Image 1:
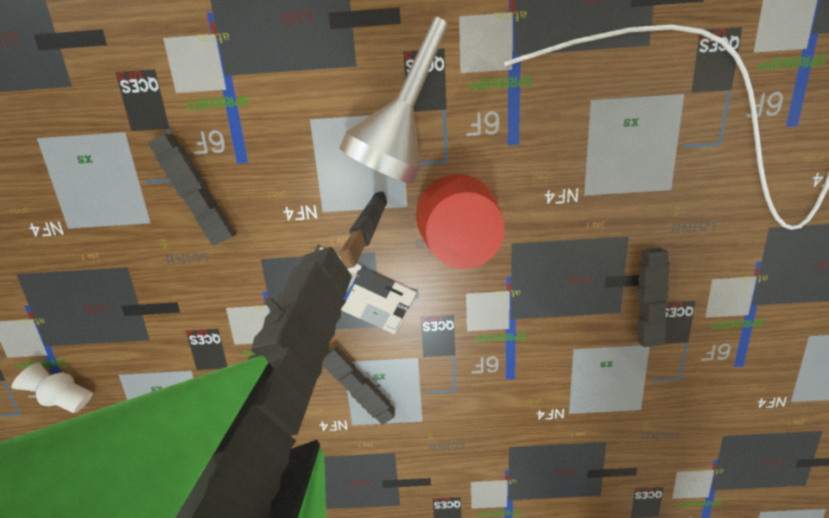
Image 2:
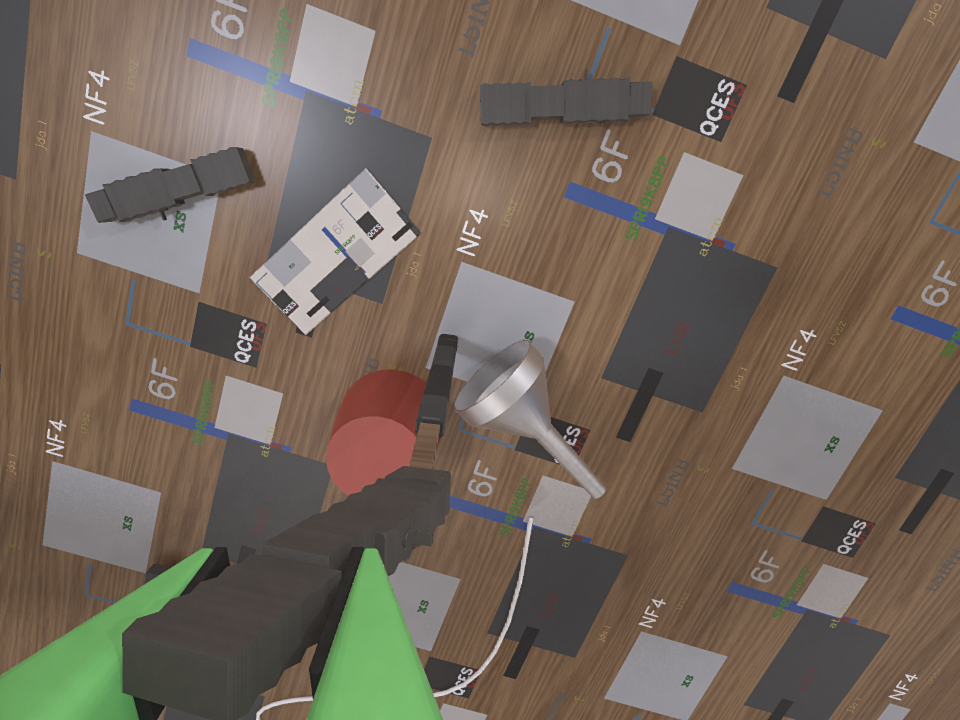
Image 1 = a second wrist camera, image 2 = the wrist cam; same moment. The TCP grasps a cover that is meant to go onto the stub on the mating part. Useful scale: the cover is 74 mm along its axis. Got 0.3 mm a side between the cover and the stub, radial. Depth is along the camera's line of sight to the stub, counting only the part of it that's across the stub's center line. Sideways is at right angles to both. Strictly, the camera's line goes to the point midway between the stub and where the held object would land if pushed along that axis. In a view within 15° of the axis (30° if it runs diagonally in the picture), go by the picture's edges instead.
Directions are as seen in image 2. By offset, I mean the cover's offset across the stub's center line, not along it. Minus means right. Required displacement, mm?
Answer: 2.2 mm
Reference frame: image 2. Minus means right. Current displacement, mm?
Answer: -2.2 mm
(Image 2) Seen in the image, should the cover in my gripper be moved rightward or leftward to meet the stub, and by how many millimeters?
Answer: Leftward, 2.2 mm
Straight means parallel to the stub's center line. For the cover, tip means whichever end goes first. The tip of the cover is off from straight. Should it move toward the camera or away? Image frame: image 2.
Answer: toward
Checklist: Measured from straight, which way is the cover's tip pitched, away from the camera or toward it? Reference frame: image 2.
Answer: The tip is pitched 11° away from the camera.
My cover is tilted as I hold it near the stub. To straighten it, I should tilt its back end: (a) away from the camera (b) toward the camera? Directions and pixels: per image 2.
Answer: a
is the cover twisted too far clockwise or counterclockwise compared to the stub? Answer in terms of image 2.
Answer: counterclockwise
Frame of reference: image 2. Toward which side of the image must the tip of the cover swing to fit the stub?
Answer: Left
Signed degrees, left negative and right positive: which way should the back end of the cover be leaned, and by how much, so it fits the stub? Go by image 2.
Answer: +19°
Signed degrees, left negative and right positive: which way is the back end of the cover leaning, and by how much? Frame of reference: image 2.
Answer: -19°
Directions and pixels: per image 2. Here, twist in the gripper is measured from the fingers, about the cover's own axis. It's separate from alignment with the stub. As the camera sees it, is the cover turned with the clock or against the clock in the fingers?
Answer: with
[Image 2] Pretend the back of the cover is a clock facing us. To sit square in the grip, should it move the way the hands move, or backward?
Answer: It should move backward, 2°.
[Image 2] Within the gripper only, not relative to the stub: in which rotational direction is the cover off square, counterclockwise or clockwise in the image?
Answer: Clockwise
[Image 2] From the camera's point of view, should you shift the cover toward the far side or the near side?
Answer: The far side
